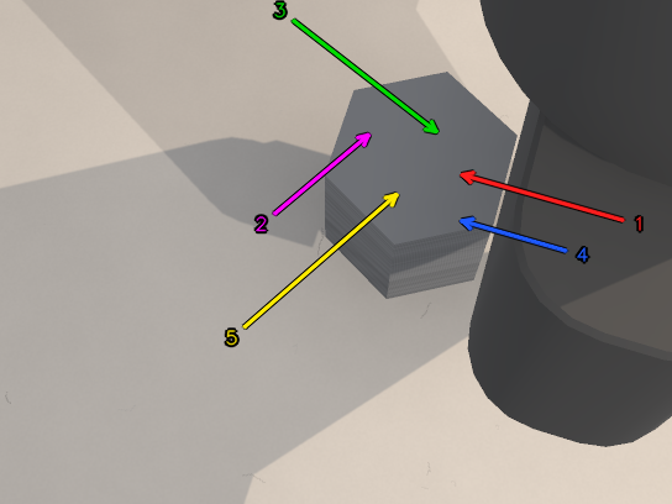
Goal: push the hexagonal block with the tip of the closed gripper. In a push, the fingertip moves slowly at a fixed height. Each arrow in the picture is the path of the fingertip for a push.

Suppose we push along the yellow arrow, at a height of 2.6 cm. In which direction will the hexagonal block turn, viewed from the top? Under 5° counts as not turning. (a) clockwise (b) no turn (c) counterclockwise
b
